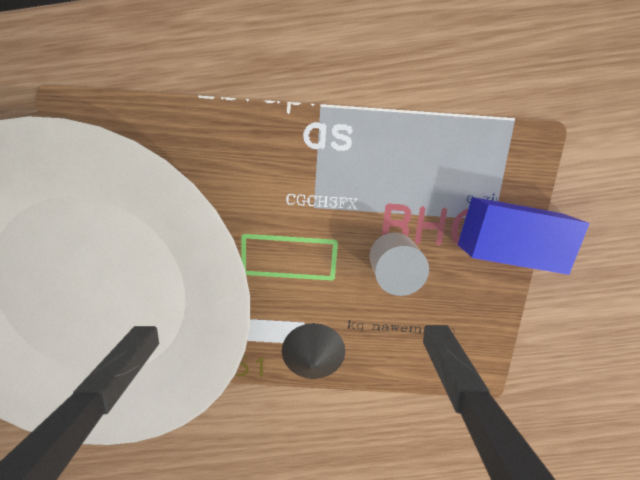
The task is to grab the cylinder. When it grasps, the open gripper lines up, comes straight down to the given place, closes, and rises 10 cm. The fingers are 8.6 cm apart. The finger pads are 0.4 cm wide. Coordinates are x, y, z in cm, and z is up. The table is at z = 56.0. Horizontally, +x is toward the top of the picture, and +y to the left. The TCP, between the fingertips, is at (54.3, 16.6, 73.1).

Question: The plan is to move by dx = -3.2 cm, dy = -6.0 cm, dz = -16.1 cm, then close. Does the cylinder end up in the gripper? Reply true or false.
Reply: true

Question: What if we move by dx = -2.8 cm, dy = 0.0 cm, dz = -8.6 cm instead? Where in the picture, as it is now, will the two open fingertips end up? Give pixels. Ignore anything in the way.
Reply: (226, 298) and (380, 298)

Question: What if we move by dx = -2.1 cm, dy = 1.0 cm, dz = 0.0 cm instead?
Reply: (136, 388) and (388, 387)
